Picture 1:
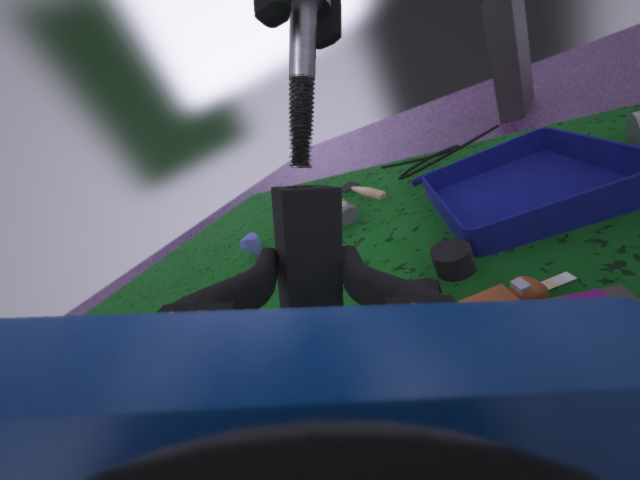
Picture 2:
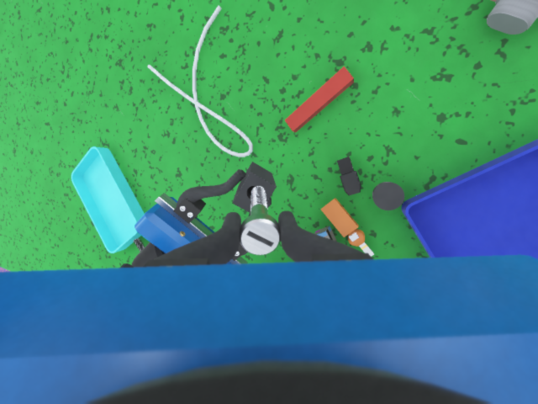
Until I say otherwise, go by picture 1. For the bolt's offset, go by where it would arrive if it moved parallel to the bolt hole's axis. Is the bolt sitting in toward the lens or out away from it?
out
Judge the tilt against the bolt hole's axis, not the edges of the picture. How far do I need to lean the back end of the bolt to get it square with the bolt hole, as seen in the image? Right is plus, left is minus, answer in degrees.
-4°
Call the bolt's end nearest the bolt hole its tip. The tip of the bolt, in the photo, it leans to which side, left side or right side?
left
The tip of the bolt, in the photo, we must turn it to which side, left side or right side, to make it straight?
right
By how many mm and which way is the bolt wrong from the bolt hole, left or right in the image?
1 mm right
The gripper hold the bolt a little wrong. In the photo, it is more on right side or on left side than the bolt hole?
Right side
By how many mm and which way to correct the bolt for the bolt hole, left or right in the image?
1 mm left
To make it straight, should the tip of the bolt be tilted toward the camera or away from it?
The tip should be tilted 3° toward the camera.
